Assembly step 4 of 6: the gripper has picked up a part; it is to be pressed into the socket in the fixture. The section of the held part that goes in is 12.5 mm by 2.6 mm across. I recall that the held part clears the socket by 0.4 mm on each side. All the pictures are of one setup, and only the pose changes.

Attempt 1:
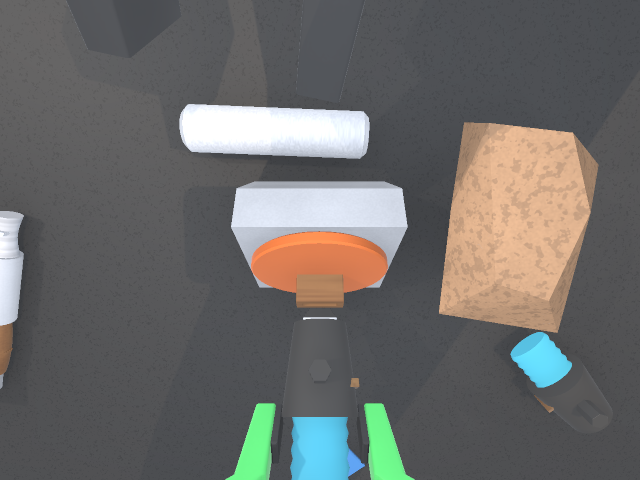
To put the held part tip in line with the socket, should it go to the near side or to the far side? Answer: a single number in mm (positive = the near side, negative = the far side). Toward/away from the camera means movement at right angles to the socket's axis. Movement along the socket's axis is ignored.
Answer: 0.0
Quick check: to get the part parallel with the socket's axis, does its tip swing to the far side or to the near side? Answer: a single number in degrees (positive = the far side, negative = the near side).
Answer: 0
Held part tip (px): [320, 308]
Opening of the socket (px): [319, 304]
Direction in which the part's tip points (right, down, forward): [0.00, -0.88, 0.47]

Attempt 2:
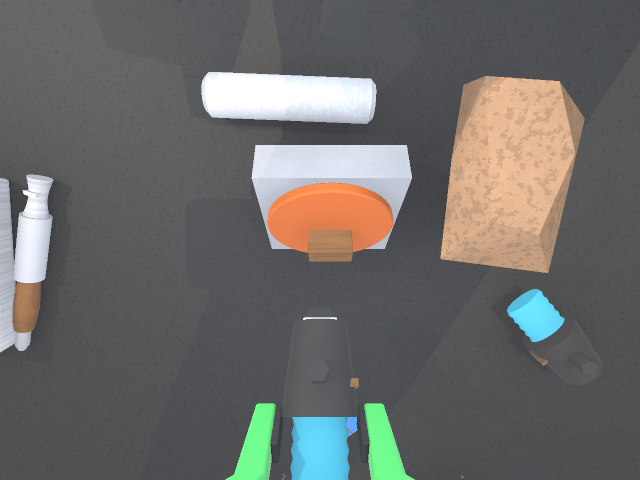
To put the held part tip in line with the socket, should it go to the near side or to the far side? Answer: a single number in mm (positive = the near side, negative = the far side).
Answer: -1.3
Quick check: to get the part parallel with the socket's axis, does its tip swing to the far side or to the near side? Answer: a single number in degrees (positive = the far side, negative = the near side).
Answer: 0
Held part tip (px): [319, 308]
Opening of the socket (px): [330, 257]
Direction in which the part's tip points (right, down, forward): [0.00, -0.88, 0.47]

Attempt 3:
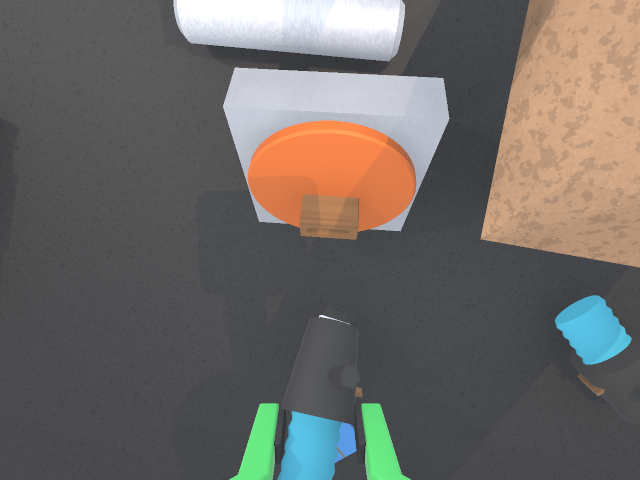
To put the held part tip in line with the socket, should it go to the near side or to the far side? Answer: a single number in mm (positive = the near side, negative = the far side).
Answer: 33.4
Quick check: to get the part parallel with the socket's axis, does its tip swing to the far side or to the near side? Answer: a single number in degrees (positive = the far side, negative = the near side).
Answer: 0
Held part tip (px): [336, 310]
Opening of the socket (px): [328, 231]
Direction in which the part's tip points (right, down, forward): [0.20, -0.87, 0.46]

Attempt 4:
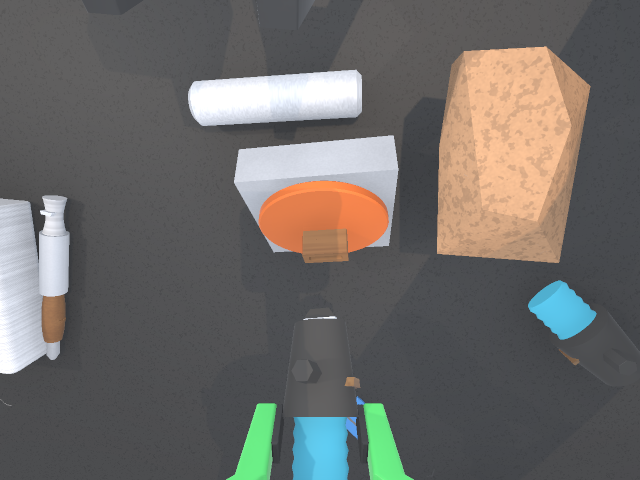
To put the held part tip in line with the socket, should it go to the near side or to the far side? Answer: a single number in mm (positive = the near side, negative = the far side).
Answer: 2.5
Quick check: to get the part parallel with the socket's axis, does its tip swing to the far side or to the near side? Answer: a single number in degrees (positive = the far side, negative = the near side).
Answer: 0
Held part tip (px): [319, 308]
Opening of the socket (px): [325, 257]
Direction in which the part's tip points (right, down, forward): [0.00, -0.88, 0.47]

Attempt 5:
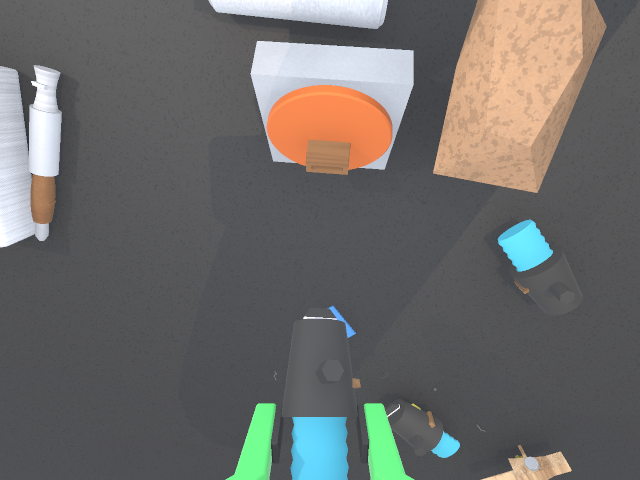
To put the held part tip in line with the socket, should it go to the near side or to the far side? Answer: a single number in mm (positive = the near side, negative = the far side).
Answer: 4.6
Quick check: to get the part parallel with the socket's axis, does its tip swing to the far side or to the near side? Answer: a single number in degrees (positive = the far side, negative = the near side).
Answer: -10
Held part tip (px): [319, 308]
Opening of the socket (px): [327, 168]
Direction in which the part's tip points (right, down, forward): [0.00, -0.88, 0.47]

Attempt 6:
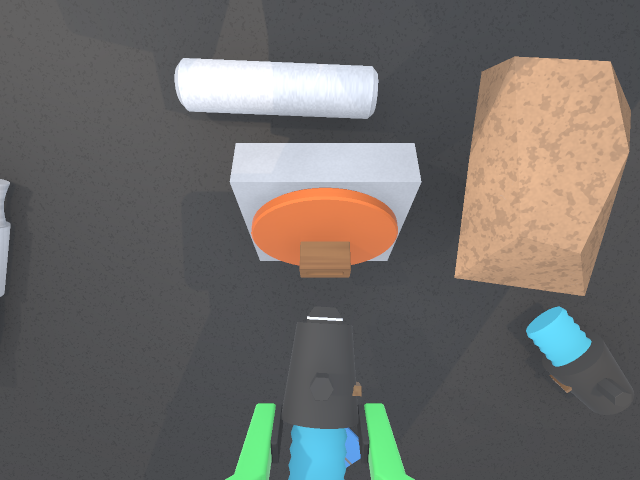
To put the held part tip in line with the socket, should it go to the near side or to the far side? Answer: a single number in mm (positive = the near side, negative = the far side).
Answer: 4.8
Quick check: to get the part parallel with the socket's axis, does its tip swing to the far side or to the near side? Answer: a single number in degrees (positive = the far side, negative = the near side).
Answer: 14
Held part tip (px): [325, 307]
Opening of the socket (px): [325, 273]
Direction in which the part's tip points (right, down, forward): [0.06, -0.97, 0.24]

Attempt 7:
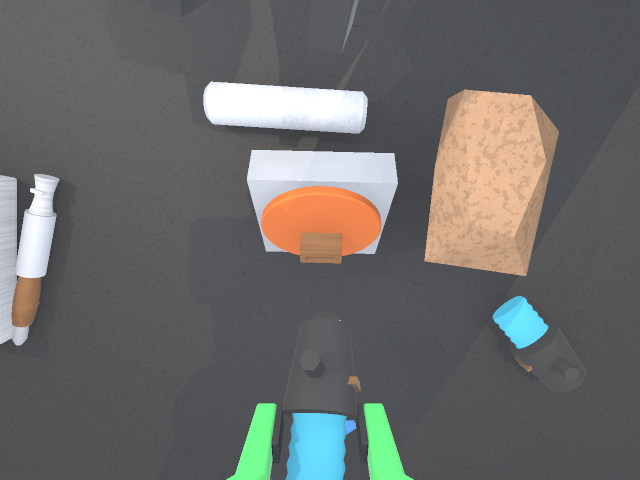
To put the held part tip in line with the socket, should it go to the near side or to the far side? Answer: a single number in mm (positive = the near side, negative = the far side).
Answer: -0.4
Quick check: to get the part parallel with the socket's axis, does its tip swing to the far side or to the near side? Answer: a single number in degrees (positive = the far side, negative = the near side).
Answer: -6
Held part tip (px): [326, 312]
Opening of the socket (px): [320, 258]
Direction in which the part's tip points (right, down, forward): [0.08, -0.80, 0.59]

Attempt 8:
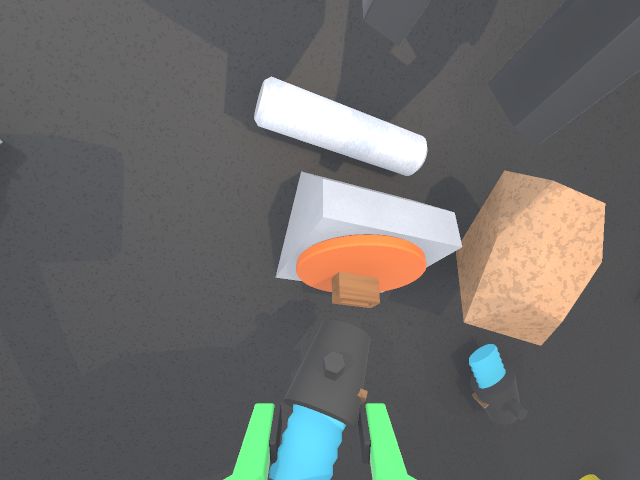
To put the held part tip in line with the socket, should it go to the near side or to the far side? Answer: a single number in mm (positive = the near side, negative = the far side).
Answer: -0.4
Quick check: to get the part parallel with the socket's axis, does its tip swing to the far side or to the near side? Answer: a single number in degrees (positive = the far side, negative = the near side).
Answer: -12
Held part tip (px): [350, 318]
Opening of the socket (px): [356, 303]
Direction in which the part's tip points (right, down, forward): [0.33, -0.74, 0.58]
